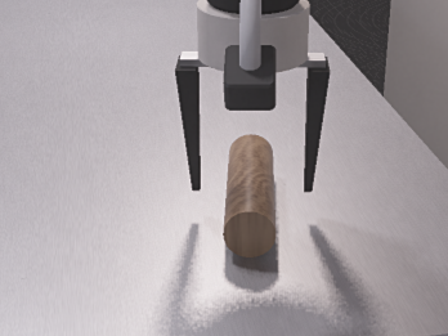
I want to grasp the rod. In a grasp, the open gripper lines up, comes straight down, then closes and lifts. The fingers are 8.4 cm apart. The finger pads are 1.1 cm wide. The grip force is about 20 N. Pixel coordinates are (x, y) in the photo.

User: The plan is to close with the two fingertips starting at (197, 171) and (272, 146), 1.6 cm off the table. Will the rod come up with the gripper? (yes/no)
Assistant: no
